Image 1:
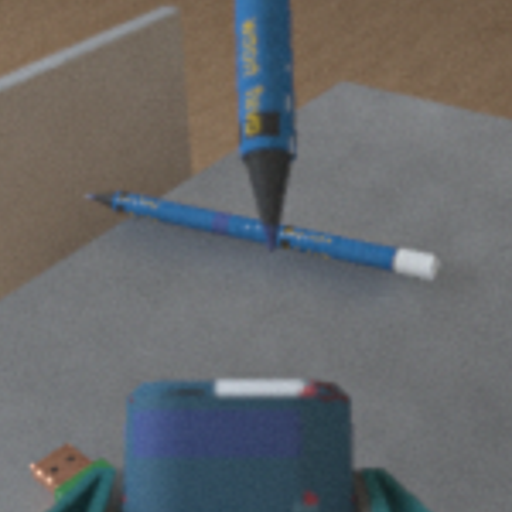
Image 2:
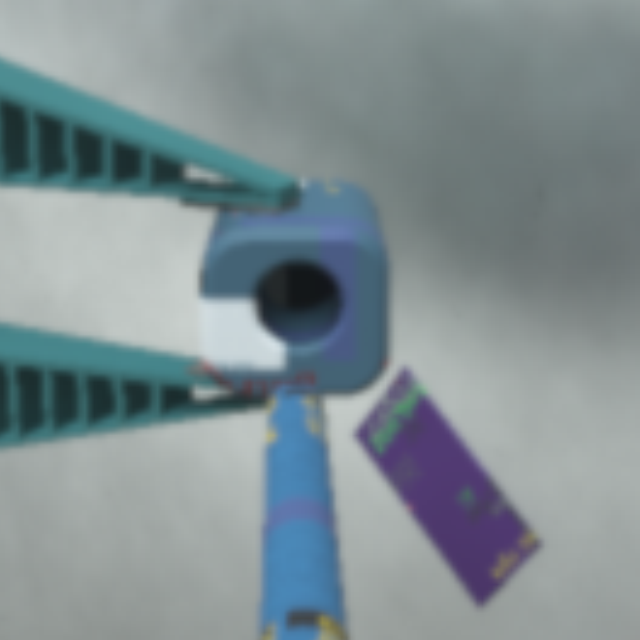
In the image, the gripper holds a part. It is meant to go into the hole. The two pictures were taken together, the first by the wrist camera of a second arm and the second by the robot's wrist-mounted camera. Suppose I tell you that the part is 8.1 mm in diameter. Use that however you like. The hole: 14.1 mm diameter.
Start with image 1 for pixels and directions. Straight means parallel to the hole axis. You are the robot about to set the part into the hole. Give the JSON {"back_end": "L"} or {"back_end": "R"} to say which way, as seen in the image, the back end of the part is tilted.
{"back_end": "L"}

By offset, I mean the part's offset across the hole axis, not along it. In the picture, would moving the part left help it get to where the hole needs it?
Yes

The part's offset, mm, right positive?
6.3 mm

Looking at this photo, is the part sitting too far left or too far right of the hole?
It's sitting too far right.
